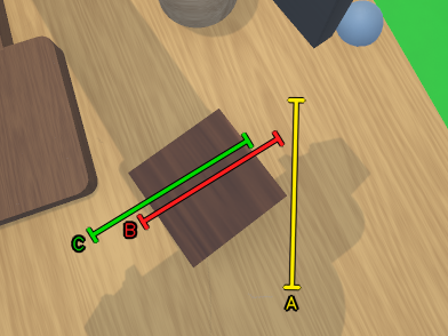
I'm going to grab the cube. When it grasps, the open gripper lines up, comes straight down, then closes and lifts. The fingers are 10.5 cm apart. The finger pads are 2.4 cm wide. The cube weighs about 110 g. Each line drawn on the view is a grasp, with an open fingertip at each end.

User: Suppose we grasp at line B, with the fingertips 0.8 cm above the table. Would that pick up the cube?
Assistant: Yes
